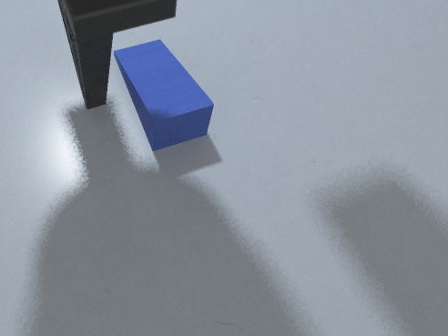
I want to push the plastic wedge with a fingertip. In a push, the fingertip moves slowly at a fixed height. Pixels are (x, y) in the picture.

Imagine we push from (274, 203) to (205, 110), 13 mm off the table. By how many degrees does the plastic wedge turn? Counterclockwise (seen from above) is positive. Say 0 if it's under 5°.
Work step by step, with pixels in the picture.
In the picture, it goes mostly up.
The center of mass is at (162, 93). Projected to the push's height, it's at (163, 86).
The push's line passes right of the center of mass.
Pushing up, right of the center of mass, turns it counterclockwise.
Answer: 7
